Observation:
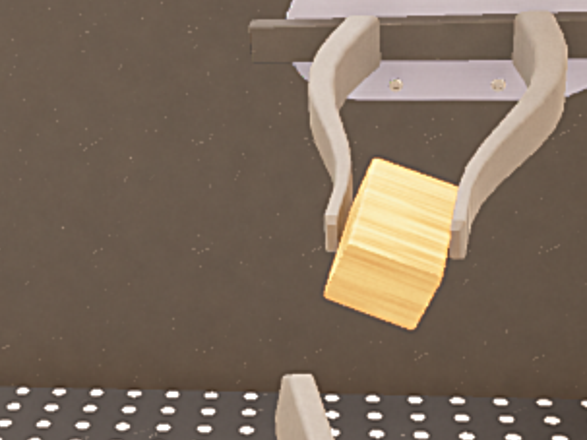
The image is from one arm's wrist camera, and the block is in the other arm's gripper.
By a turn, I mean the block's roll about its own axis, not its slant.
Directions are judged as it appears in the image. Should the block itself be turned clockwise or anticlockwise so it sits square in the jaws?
anticlockwise
